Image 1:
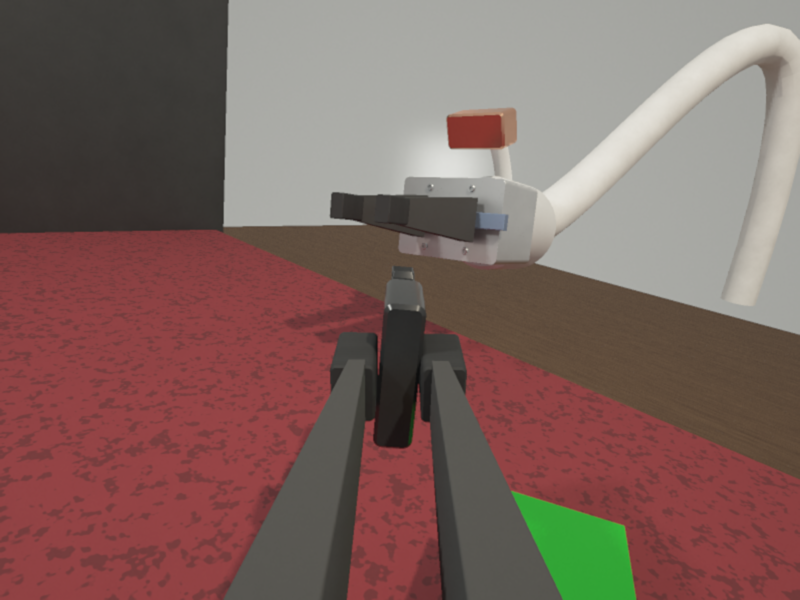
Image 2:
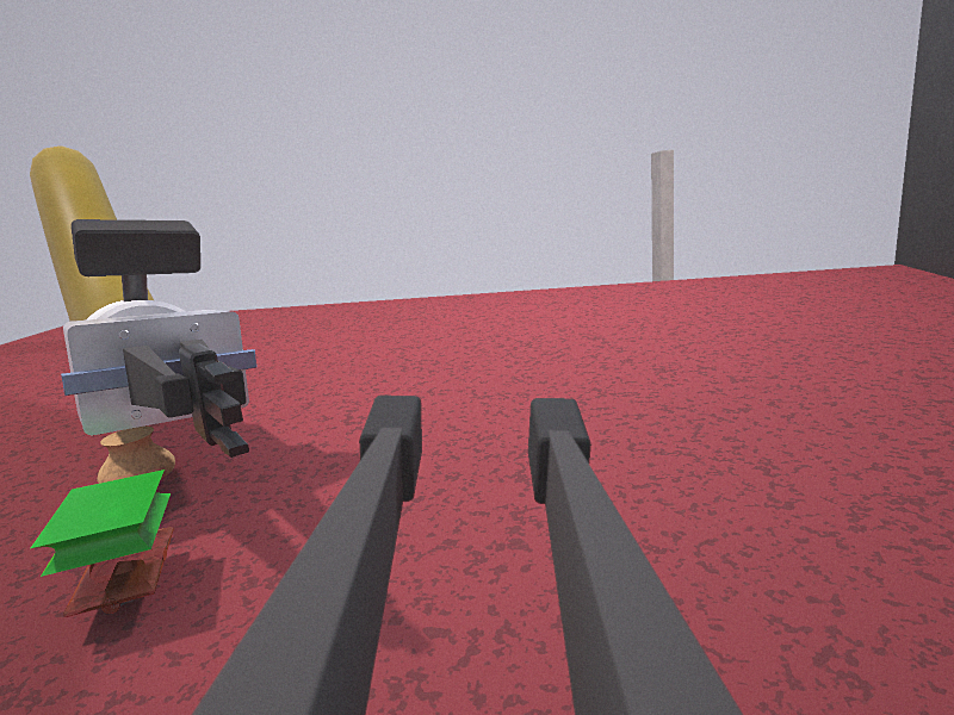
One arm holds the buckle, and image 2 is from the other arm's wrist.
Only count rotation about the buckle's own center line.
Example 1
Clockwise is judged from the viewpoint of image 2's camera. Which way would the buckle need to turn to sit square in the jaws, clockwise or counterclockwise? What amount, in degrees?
Clockwise, 4.2°
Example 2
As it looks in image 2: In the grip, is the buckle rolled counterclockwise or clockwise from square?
Counterclockwise
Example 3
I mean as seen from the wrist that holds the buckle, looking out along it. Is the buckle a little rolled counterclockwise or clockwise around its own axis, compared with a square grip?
Clockwise
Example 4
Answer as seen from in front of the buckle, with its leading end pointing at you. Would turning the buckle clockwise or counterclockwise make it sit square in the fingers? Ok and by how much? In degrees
Clockwise, 4.2°
